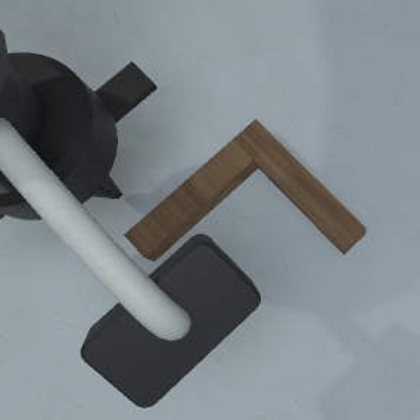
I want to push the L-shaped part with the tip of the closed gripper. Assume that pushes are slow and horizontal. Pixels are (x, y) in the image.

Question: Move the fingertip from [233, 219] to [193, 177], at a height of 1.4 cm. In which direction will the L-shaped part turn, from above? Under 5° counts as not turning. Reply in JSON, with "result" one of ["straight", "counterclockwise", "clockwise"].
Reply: {"result": "clockwise"}
